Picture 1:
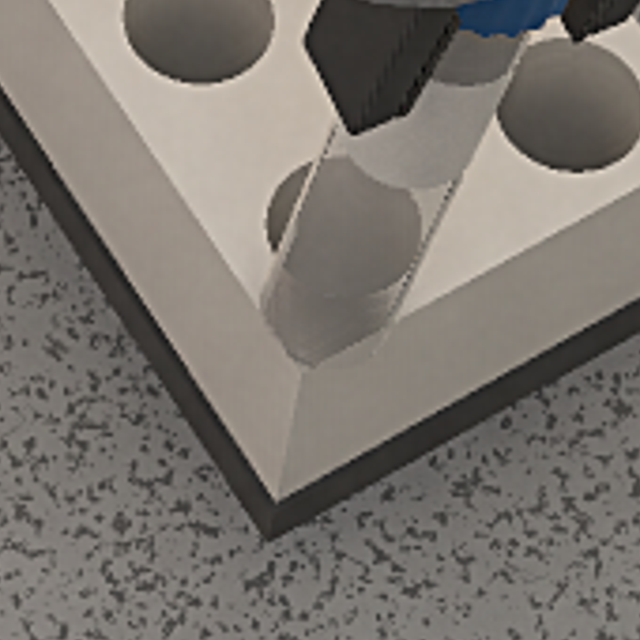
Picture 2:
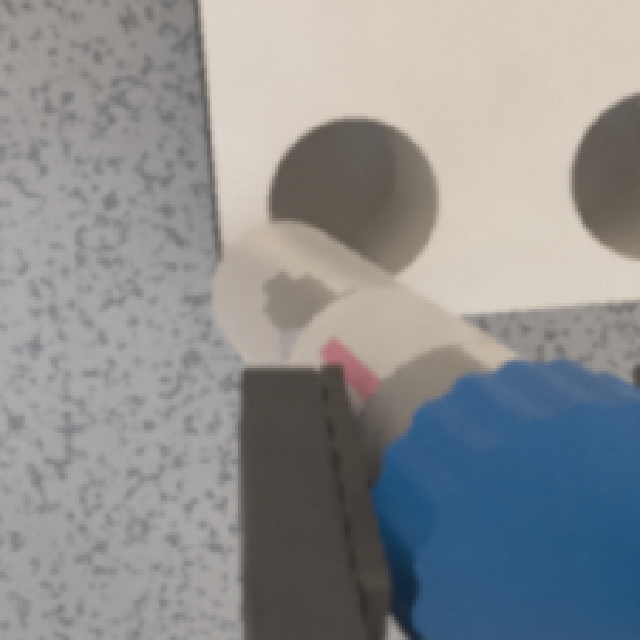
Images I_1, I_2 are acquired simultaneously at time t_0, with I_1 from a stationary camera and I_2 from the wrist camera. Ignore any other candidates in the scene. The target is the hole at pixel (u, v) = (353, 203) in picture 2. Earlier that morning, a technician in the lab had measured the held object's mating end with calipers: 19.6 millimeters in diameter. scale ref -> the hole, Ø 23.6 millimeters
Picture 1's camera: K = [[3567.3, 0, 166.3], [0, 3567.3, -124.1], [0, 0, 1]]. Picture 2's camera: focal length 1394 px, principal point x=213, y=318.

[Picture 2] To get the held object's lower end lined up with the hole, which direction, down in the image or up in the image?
up

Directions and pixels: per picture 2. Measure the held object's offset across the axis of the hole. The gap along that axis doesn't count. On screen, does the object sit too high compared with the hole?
No

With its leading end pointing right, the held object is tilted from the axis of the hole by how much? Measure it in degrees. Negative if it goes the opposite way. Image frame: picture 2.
-8
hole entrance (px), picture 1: x=344, y=226
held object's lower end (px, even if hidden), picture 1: x=323, y=313
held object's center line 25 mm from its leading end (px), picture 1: x=361, y=228
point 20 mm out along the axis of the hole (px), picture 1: x=357, y=164
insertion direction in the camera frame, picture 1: [-0.05, 0.53, 0.84]
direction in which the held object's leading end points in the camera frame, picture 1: [-0.18, 0.58, 0.80]
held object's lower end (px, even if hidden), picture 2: x=280, y=290
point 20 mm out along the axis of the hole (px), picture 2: x=369, y=222
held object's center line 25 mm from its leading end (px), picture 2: x=320, y=327
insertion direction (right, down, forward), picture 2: [0.00, -0.20, 0.98]
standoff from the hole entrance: 1.4 mm
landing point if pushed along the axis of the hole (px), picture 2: x=280, y=288
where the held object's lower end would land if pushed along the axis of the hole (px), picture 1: x=322, y=317
